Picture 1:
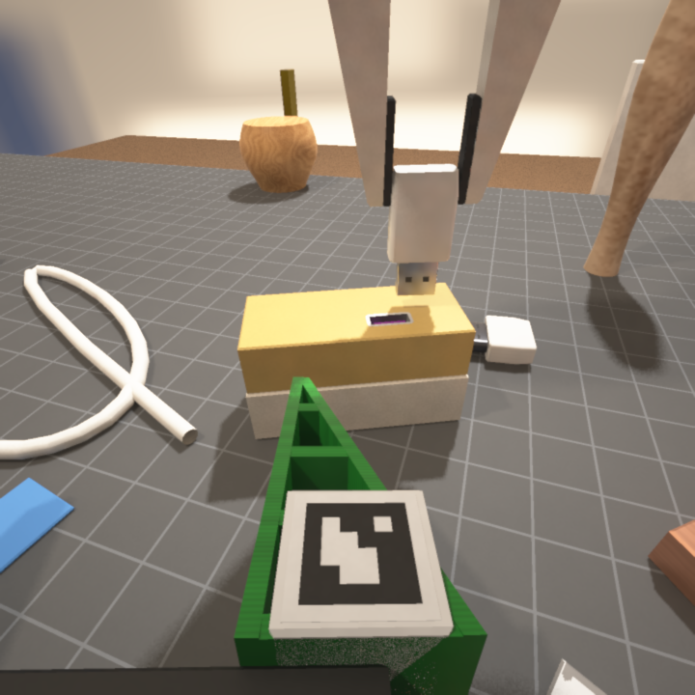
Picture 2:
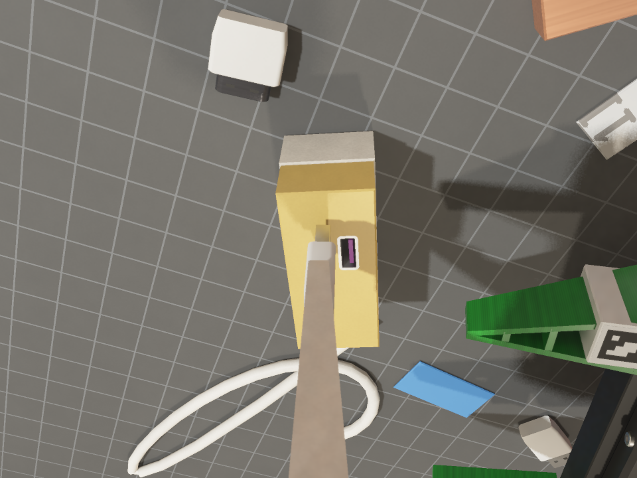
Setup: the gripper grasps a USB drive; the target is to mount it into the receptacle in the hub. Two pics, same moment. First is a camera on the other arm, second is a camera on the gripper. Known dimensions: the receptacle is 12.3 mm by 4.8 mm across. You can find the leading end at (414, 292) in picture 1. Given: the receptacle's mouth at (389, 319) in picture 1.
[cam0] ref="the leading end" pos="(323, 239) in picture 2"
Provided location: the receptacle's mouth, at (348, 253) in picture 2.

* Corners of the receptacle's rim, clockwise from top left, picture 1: (368, 316), (407, 313), (410, 321), (370, 325)
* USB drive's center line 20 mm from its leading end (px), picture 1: (420, 231)
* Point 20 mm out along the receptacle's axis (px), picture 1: (392, 258)
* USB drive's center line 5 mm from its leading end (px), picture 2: (322, 249)
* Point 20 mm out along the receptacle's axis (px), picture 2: (348, 294)
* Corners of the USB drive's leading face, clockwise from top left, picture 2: (315, 224), (330, 224), (330, 255), (316, 254)
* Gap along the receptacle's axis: 5 mm
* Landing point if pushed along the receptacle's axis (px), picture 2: (323, 231)
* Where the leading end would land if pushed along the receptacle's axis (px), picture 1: (413, 304)
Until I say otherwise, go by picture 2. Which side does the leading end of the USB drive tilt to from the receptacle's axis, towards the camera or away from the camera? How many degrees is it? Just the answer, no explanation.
0°
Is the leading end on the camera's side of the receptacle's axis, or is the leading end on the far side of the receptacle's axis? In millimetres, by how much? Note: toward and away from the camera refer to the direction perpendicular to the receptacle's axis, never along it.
9 mm to the camera's side
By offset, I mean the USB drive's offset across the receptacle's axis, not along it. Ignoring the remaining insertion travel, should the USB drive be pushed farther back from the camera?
Yes.
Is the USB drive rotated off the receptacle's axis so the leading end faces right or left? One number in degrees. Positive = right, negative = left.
0
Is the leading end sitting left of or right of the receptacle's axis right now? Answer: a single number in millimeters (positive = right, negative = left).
-8
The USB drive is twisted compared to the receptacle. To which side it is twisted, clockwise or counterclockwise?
Clockwise
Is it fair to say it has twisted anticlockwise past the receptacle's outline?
No
